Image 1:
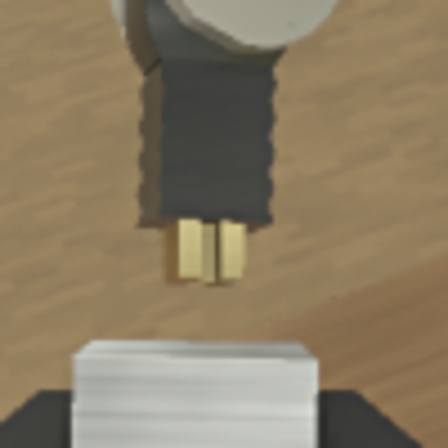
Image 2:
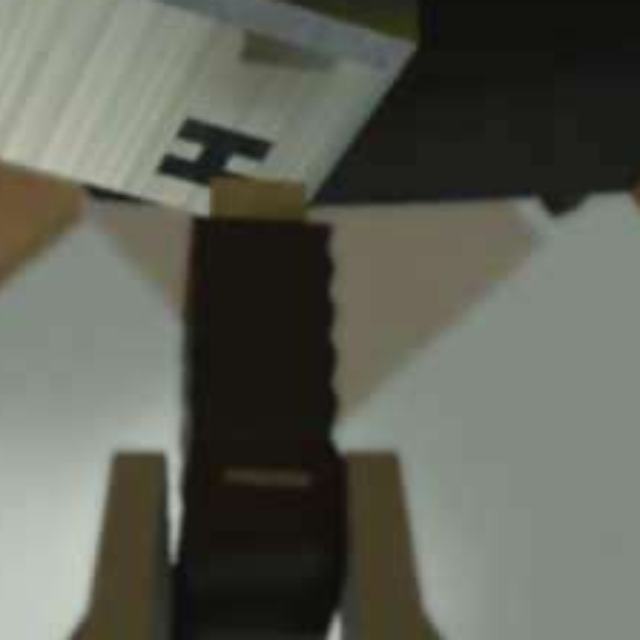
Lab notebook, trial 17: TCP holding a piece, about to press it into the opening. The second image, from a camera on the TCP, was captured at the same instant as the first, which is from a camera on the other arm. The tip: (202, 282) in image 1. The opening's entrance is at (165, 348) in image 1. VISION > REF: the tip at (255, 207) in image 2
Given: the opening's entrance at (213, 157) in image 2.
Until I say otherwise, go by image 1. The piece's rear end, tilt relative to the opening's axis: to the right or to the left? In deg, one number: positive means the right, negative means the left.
0.2
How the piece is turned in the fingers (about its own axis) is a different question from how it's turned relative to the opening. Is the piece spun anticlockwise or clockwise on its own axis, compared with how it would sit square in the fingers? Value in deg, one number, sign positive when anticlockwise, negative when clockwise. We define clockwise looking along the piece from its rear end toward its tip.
-5.3
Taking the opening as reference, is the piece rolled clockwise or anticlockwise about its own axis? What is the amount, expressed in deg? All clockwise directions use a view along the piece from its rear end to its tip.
17.1 degrees anticlockwise
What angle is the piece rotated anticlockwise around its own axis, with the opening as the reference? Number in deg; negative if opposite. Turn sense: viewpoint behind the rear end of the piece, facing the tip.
17.1
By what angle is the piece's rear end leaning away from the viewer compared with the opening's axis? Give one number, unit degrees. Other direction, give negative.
-1.7
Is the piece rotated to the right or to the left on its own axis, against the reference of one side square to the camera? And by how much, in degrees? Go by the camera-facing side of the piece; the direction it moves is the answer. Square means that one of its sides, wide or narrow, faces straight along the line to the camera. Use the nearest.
Unclear from this view: somewhere between 2.0 degrees right and 35.0 degrees right. A closer look or another angle would help.
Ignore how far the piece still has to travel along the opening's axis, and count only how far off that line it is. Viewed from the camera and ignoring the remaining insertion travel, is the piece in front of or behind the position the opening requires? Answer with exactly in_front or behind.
in_front
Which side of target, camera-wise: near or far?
Near.
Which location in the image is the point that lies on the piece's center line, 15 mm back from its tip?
(205, 145)
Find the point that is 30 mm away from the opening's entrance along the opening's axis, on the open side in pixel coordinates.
(172, 80)
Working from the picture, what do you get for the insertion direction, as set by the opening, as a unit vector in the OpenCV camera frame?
[-0.02, 1.00, -0.09]
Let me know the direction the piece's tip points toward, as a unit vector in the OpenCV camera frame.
[-0.03, 1.00, -0.06]
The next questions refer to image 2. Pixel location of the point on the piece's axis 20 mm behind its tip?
(255, 432)
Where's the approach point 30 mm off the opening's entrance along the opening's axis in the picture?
(195, 486)
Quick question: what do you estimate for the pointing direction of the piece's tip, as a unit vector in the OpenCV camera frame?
[0.00, -0.83, 0.55]
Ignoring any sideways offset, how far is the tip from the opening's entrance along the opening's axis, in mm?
7 mm
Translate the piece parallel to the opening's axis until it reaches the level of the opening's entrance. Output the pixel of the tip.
(257, 135)
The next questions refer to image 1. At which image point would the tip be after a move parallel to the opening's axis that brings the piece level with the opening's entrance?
(200, 347)
